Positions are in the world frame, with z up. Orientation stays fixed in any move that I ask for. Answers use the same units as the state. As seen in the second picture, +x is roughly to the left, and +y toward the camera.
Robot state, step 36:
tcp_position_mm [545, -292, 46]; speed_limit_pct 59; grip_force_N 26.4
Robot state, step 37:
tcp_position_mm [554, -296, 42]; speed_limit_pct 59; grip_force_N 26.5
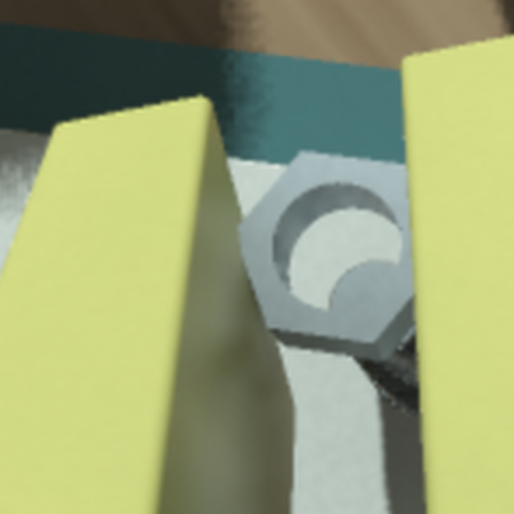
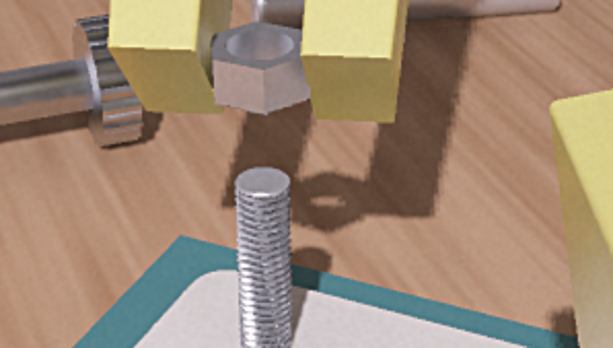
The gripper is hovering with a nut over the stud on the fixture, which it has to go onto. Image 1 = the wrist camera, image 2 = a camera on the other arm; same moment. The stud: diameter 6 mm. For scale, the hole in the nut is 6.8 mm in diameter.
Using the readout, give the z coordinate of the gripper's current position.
42
